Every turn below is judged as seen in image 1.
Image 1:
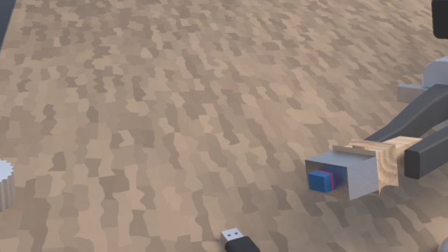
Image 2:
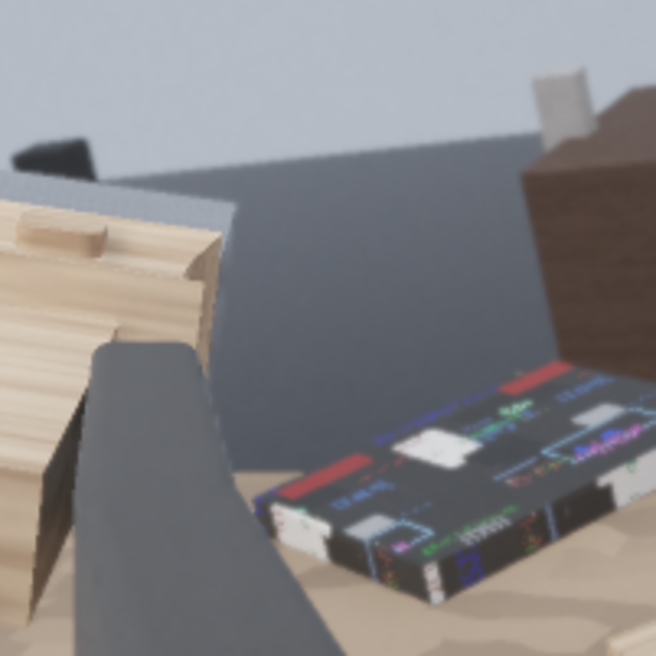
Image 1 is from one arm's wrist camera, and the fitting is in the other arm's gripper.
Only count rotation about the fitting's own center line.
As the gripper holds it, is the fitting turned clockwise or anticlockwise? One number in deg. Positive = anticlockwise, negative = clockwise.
6
